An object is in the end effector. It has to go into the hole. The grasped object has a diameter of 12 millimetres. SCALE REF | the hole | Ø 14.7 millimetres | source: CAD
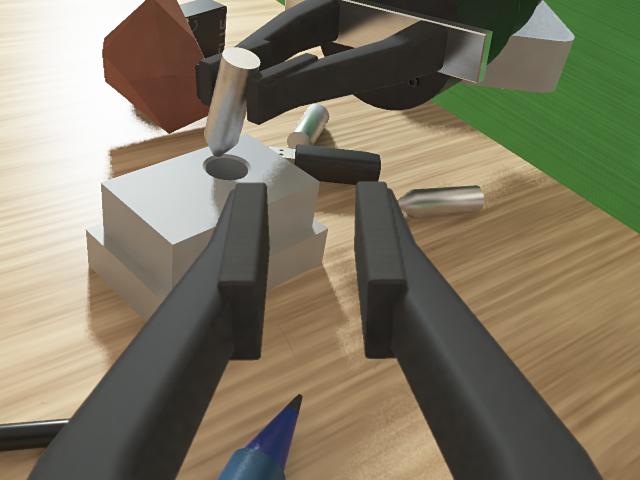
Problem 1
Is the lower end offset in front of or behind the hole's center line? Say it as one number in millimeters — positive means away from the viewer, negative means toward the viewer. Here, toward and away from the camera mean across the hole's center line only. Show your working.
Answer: Lower end at (217, 153), hole at (227, 166)
Gap along the axis ≈ 2.7 mm
Pushed straight in, it lands at (216, 160)
Its miss has a component of 5.7 px away from the viewer
Scale that way ≈ 1.53 px/mm
Offset = 5.7 / 1.53 = 3.7 mm
So: 3.7

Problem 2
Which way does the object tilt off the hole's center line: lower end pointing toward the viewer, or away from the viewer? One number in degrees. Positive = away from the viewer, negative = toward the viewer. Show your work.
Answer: If it were straight, the object would be seen about 59° from end-on
It's seen about 53° from end-on
Its rear end leans 59 - 53 = 6° toward the viewer, so its lower end points away from the viewer
So: 6

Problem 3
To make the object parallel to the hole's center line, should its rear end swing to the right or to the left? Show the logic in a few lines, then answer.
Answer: Lower end at (217, 153)
30 mm back along its center line: (235, 79)
If it were straight, that would be at (222, 72)
The difference has a component of 14.4 px to the right
At about 3.17 px/mm, that's 14.4 / 3.17 = 4.5 mm
Its rear end leans asin(4.5 / 30) = 9° that way, so its lower end points to the left
So: Left
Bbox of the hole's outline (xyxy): [205, 155, 248, 178]
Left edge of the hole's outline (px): (205, 165)
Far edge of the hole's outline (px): (227, 155)
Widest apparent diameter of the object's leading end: 11 px
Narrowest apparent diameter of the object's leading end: 6 px
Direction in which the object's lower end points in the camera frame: [-0.30, 0.70, 0.65]
